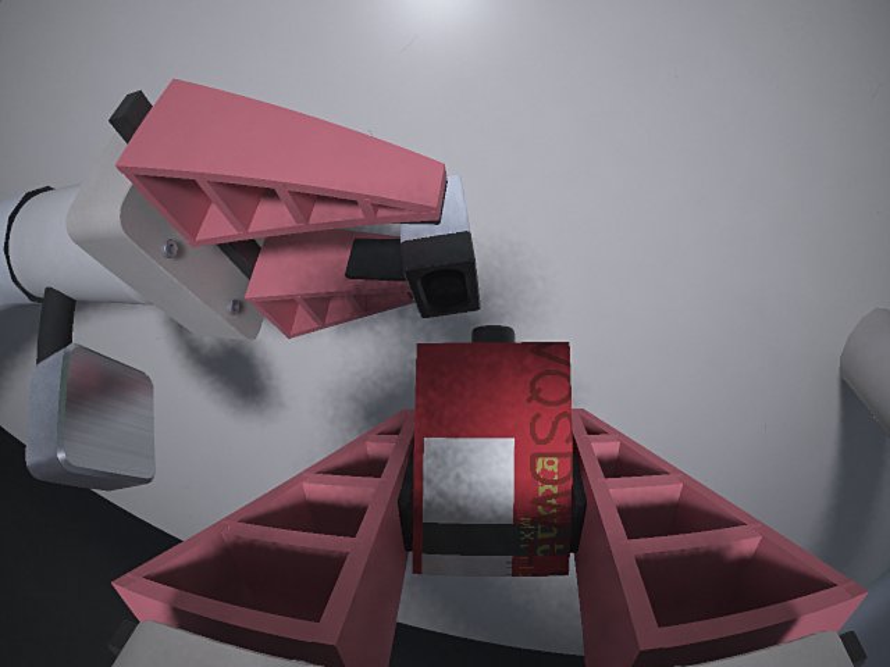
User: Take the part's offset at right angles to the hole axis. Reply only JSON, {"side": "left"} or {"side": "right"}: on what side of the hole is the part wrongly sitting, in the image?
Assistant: {"side": "right"}

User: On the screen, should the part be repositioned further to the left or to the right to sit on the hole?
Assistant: It should be repositioned further to the left.

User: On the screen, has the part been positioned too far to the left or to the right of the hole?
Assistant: It has been positioned too far to the right.

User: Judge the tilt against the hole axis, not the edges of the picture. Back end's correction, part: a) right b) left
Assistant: a

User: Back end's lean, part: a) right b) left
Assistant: b

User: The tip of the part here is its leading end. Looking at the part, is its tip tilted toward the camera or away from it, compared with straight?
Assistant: toward

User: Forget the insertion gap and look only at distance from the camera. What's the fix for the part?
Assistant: Move it toward the camera.
